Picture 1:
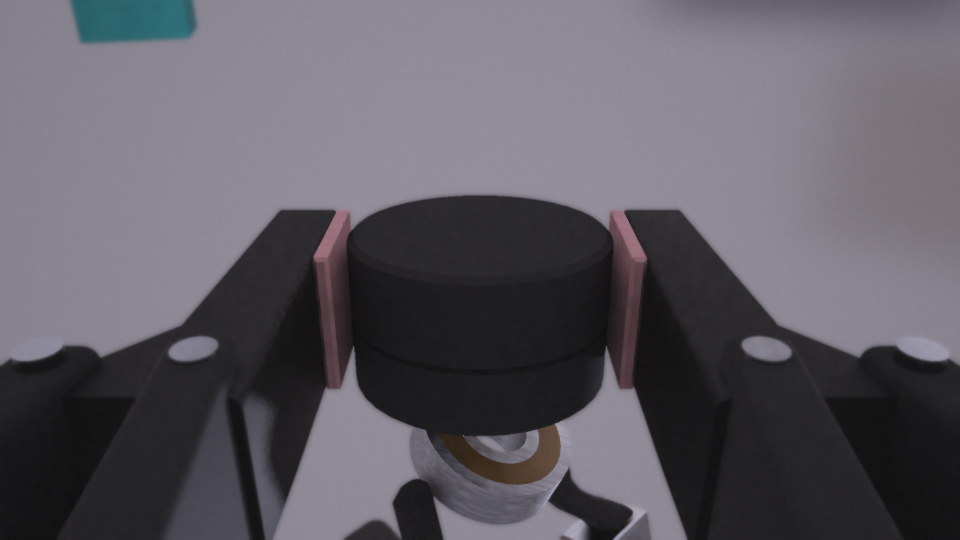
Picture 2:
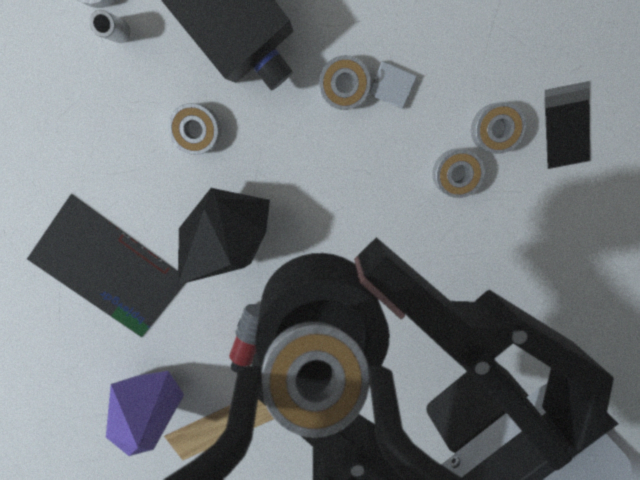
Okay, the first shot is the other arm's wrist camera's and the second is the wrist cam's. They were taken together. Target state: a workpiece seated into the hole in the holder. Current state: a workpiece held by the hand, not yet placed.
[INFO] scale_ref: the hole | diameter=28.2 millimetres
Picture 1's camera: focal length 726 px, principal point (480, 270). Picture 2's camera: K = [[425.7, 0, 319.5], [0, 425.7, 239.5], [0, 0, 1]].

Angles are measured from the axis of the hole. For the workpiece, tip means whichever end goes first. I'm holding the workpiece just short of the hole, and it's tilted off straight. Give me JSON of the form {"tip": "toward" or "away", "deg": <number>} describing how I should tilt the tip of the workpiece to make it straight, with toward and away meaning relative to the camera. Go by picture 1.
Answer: {"tip": "away", "deg": 14.7}

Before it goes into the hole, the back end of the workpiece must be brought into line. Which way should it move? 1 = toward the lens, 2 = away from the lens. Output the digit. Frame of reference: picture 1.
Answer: 1

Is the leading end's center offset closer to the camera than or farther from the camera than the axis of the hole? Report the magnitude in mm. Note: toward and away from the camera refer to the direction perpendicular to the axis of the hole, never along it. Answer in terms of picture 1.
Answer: 2.0 mm farther

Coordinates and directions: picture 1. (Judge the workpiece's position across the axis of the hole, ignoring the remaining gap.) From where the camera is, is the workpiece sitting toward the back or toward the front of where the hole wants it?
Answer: back

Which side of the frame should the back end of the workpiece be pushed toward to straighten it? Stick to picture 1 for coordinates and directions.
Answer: Right
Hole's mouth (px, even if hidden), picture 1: (480, 365)
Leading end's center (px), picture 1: (498, 427)
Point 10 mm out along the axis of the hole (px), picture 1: (480, 416)
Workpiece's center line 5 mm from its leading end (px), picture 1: (489, 444)
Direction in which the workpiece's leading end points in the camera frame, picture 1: [0.33, -0.76, -0.56]
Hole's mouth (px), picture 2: (323, 342)
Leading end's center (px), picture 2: (313, 373)
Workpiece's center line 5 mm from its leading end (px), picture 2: (314, 377)
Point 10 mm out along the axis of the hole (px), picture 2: (325, 362)
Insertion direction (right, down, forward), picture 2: [-0.06, -0.32, 0.94]
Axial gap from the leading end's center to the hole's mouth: 13.4 mm
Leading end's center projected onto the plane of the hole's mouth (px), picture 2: (311, 345)
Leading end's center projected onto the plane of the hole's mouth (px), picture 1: (499, 359)
